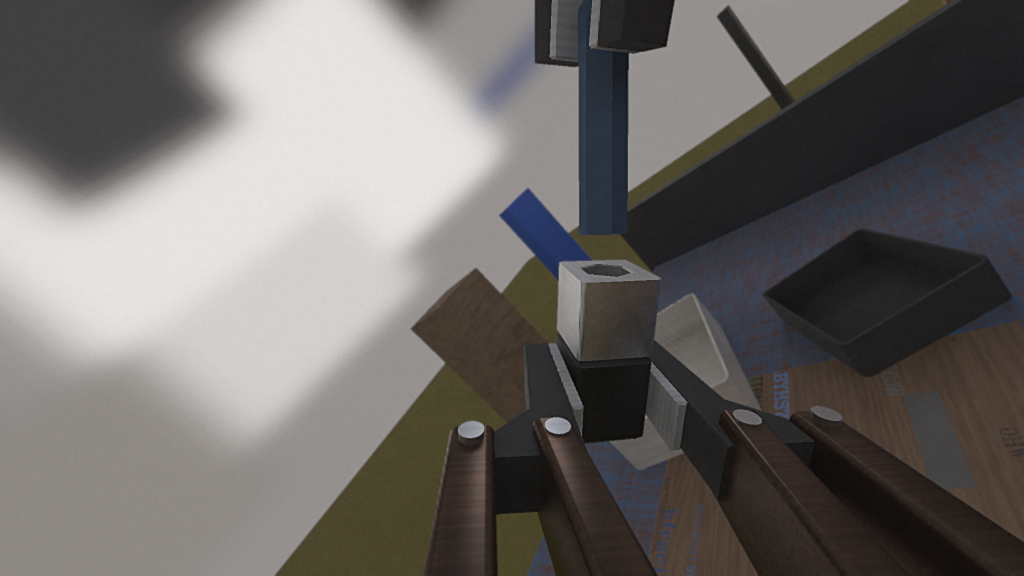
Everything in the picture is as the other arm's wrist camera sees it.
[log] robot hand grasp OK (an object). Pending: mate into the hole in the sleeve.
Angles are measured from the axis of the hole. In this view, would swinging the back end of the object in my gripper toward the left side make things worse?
Yes

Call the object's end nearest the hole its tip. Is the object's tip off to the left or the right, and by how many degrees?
The right, 4°

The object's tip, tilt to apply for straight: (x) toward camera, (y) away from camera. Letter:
y

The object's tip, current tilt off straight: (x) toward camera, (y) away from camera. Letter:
x

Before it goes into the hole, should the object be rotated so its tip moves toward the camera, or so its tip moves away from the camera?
It should be rotated so its tip moves away from the camera.

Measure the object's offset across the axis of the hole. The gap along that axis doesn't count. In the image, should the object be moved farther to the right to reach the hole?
Yes

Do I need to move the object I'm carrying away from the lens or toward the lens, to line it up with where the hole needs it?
I need to move it away from the lens.

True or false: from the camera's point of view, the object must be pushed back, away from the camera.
True
